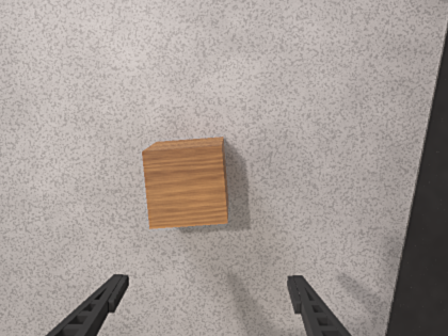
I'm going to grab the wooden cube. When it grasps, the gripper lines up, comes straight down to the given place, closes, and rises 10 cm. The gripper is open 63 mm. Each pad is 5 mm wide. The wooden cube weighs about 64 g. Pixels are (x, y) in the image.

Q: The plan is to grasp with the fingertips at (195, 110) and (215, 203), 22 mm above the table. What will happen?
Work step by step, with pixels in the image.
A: Way in: a finger hits the wooden cube at (217, 217).
Answer: A finger hits the wooden cube on the way in.
